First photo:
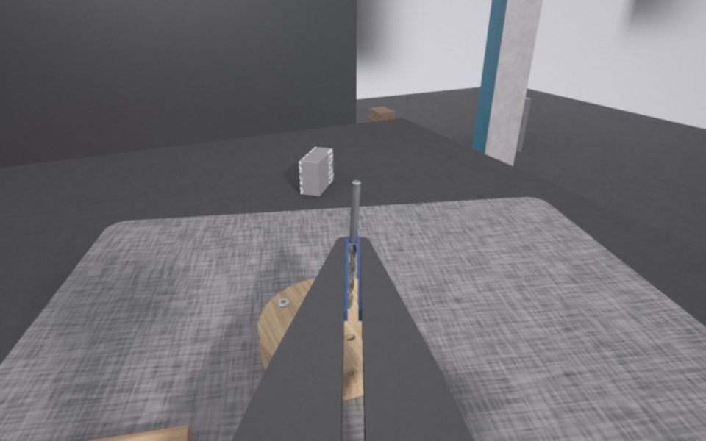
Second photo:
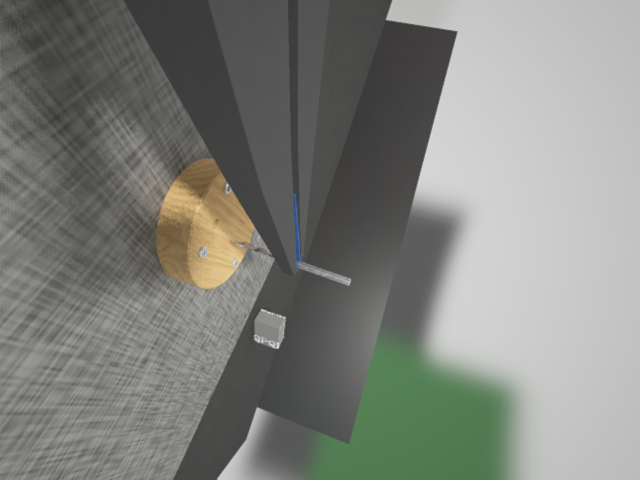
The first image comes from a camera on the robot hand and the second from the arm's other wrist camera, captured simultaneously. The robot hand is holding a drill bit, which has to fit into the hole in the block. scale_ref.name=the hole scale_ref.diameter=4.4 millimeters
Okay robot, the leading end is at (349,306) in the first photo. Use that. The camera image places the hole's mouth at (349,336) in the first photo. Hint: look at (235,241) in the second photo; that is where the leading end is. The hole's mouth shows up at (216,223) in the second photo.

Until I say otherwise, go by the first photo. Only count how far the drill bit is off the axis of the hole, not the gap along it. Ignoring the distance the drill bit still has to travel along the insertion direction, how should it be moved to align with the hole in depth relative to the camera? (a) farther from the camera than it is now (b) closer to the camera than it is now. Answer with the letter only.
b
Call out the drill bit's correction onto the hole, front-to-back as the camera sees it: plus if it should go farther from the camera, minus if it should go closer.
-10 mm
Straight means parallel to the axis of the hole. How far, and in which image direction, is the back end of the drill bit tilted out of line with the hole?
3° to the right
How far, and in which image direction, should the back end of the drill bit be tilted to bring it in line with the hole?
3° to the left
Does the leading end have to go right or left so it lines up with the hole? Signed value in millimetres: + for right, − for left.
0
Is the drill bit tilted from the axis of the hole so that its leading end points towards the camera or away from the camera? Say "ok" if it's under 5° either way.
ok
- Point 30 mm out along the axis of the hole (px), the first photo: (349,275)
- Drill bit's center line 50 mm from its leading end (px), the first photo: (355,197)
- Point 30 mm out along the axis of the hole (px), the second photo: (278,242)
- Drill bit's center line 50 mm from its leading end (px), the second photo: (336,277)
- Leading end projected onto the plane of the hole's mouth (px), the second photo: (220,237)
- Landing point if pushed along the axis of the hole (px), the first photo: (349,321)
